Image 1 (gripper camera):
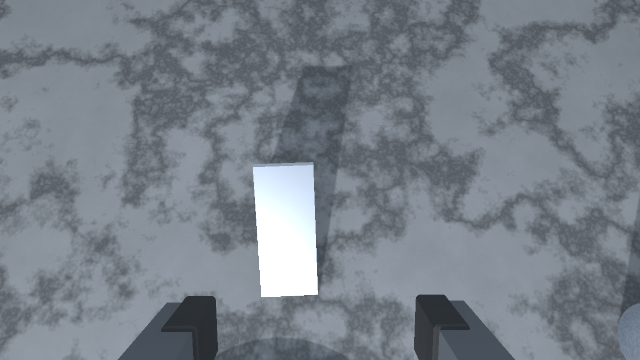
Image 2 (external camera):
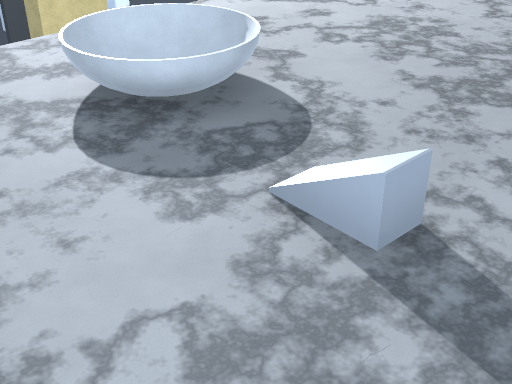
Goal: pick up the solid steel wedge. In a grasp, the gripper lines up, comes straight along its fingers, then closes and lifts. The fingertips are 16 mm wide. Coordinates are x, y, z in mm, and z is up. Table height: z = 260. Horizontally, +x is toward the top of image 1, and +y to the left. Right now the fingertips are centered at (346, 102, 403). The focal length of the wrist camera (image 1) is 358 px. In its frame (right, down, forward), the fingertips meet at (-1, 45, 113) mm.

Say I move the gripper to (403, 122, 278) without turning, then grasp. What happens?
It's held firmly, and lifts cleanly.

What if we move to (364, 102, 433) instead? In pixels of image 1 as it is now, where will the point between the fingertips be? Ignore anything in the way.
(316, 259)

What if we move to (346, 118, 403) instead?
(264, 323)
